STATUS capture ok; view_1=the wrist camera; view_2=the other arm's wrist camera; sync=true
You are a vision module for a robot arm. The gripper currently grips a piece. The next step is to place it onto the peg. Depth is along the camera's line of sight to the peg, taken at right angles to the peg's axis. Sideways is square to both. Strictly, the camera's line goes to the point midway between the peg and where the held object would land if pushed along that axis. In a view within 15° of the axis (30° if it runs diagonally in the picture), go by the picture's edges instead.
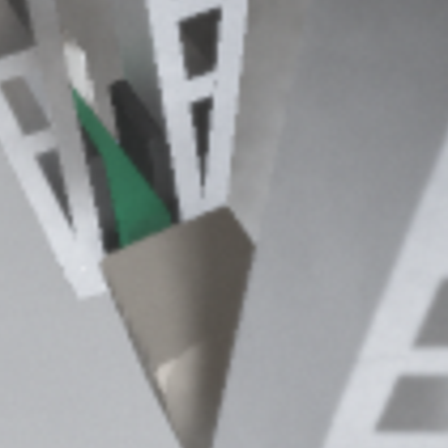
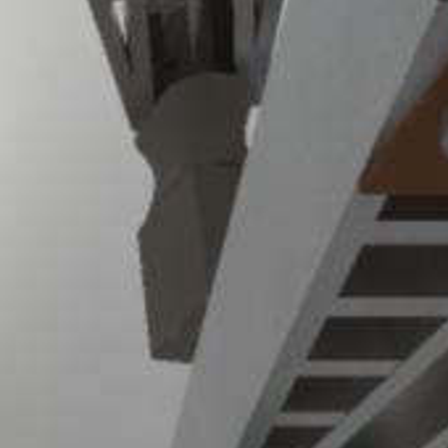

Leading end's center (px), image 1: (187, 297)
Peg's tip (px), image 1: (154, 251)
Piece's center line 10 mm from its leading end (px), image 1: (213, 342)
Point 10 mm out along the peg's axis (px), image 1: (180, 288)
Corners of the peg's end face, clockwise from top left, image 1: (125, 224), (169, 210), (182, 277), (140, 291)
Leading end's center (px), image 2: (223, 335)
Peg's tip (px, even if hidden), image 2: (234, 411)
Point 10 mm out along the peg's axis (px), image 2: (225, 350)
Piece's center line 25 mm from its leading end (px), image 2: (203, 197)
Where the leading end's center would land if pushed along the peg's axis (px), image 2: (234, 411)
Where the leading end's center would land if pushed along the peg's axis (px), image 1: (154, 250)

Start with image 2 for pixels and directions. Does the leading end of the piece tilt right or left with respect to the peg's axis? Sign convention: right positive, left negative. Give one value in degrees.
-0.8

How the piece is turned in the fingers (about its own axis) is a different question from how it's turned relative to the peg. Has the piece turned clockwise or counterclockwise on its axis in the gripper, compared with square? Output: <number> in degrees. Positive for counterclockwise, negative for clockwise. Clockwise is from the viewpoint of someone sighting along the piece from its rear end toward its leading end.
28.1

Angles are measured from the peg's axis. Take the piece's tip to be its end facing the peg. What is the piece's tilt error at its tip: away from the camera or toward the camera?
The tip is off by 2.6° toward the camera.

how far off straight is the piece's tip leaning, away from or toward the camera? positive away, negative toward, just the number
-2.6°

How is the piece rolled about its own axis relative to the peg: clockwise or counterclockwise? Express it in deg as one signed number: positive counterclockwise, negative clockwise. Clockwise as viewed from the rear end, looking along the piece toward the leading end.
8.3
